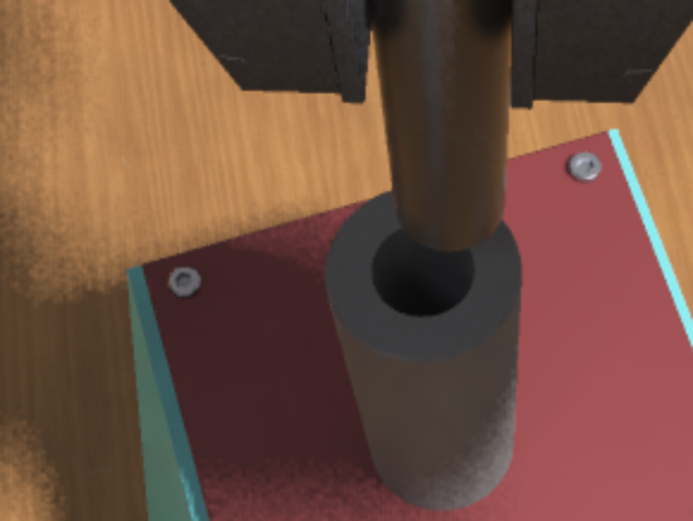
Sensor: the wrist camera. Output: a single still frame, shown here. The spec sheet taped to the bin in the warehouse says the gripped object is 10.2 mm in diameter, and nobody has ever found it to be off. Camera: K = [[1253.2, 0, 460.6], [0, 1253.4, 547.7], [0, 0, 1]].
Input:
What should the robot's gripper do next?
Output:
Shift the gripped object 0.0031 m left and 0.0007 m toward the camera. Then push it straight in.
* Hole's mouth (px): (423, 269)
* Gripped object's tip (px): (449, 200)
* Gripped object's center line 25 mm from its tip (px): (442, 22)
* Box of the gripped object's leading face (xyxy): [394, 151, 505, 251]
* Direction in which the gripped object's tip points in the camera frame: [0.01, 0.25, 0.97]
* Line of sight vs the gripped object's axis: 30°
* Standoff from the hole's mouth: 0.0112 m
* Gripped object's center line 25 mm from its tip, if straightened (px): (438, 16)
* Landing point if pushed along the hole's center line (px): (453, 260)
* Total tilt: 1°
